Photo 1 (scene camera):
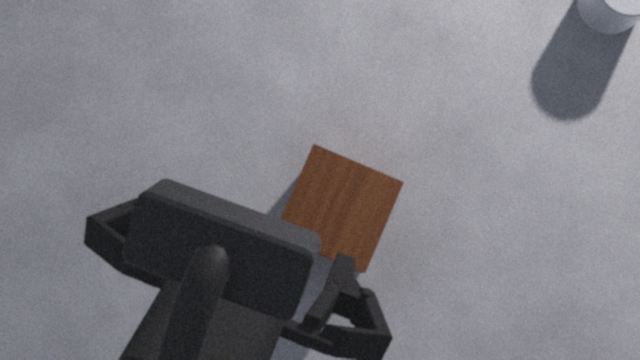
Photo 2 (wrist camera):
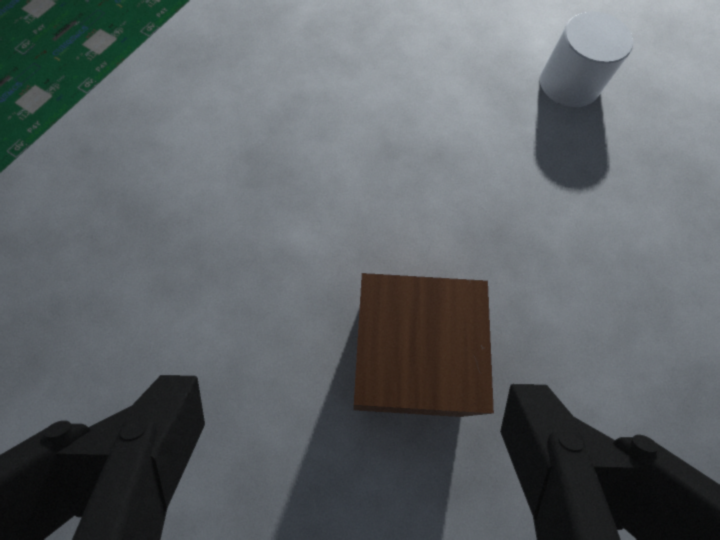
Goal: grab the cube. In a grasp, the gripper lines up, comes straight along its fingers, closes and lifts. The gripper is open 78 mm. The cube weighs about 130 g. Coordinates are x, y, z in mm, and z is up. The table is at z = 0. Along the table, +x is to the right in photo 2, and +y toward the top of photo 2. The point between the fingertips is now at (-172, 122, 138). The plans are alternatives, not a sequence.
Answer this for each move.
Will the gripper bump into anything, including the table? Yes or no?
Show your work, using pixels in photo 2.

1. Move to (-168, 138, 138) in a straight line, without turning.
Path of the gripper's tip: (353, 405) to (369, 341)
Height above the table: 138 mm to 138 mm
Nothing is in the way.
Answer: No

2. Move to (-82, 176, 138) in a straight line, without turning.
Path of the gripper's tip: (353, 405) to (652, 218)
Height above the table: 138 mm to 138 mm
Nothing is in the way.
Answer: No

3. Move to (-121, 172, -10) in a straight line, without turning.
Path of the gripper's tip: (353, 405) to (437, 332)
Height above the table: 138 mm to -10 mm
After 118 mm, a finger hits the cube at (353, 404).
Answer: Yes

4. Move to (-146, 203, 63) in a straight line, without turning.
Path of the gripper's tip: (353, 405) to (409, 236)
Height above the table: 138 mm to 63 mm
Nothing is in the way.
Answer: No
